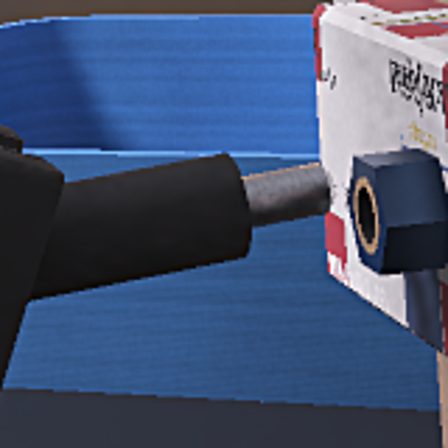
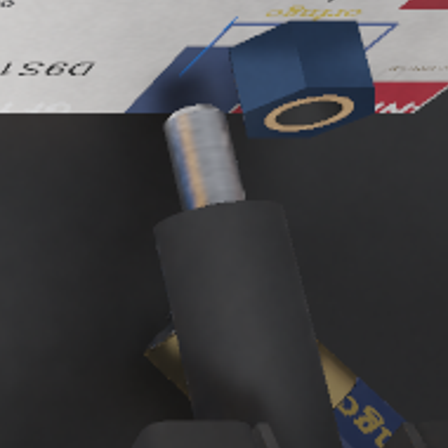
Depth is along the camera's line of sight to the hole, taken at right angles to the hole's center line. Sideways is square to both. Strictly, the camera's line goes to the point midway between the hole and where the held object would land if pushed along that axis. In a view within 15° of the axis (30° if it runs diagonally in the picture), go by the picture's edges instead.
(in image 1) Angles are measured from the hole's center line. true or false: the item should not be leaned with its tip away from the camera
true

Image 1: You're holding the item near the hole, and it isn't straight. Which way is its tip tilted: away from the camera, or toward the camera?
away

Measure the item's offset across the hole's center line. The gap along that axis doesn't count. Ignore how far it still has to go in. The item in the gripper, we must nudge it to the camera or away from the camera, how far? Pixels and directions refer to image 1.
To the camera, 11 mm.

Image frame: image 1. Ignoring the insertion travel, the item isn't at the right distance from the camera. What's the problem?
It's too far from the camera.

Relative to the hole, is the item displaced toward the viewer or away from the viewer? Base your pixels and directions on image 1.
Away from the viewer

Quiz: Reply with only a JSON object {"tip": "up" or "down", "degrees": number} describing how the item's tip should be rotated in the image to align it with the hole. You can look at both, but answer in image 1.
{"tip": "down", "degrees": 4}

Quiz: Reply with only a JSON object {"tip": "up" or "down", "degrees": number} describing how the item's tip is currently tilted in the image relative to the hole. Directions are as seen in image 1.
{"tip": "up", "degrees": 4}

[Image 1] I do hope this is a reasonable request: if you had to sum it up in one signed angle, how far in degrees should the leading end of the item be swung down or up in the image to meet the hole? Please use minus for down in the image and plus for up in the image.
-4°

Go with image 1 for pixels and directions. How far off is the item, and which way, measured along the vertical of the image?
3 mm toward the top
